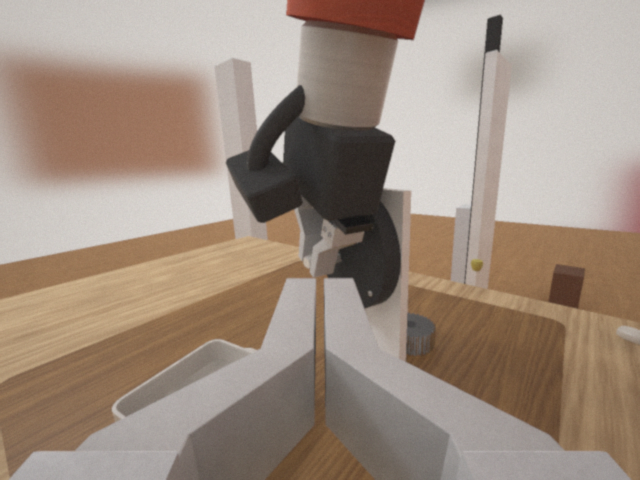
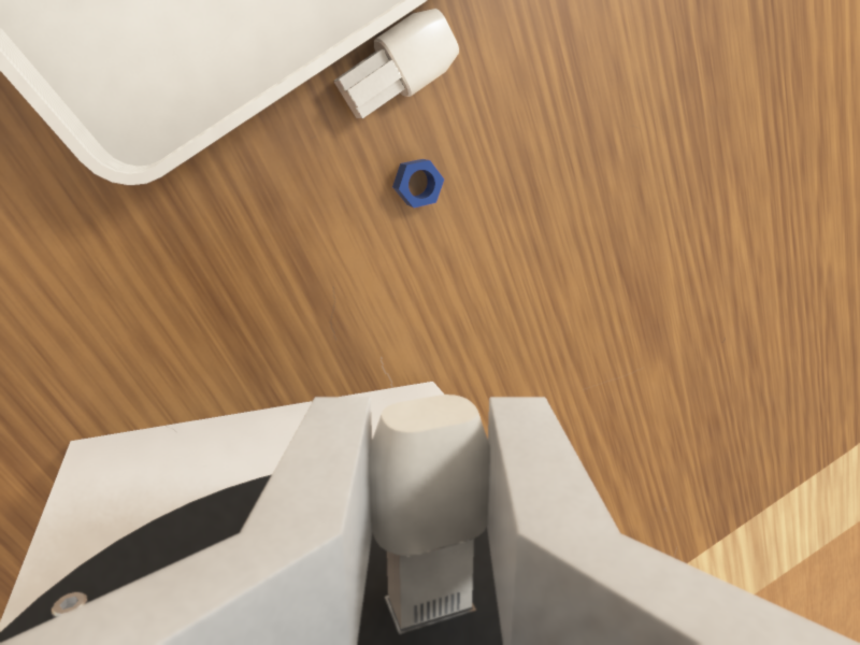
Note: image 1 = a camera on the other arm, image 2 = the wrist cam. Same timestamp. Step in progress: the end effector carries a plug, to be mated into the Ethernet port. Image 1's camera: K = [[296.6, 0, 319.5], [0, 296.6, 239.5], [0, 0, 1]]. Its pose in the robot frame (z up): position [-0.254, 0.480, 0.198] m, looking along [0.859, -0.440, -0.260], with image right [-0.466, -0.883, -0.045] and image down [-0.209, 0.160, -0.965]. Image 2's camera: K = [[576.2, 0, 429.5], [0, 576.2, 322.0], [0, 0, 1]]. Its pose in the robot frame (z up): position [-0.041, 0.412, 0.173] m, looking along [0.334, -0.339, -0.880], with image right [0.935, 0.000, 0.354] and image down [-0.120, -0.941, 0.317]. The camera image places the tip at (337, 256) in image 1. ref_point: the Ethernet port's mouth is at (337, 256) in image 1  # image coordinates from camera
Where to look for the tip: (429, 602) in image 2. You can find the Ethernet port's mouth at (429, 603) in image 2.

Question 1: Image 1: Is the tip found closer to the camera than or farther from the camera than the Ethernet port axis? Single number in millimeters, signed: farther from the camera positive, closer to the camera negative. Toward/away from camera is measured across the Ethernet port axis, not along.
-0.1

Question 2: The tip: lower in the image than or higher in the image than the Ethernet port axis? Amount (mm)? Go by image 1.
0.0 mm
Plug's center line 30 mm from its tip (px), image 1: (310, 262)
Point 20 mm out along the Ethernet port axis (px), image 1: (319, 260)
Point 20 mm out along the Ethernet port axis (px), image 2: (429, 498)
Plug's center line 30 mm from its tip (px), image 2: (429, 437)
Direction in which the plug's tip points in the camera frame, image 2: [0.00, 0.94, 0.34]
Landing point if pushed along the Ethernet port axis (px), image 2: (429, 603)
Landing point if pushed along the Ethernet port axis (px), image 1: (337, 256)
